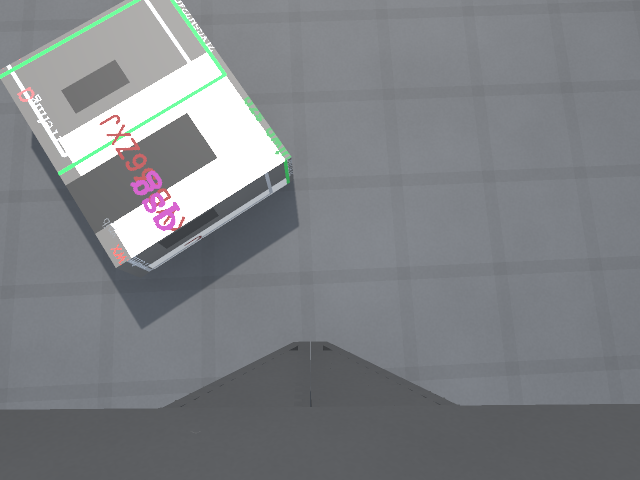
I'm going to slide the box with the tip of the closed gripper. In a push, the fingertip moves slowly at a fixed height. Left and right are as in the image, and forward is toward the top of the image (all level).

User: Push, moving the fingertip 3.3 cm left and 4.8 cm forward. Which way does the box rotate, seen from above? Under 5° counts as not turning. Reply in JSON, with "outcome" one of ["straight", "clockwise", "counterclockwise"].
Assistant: {"outcome": "straight"}

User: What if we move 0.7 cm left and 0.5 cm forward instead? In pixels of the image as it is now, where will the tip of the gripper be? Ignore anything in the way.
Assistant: (283, 348)
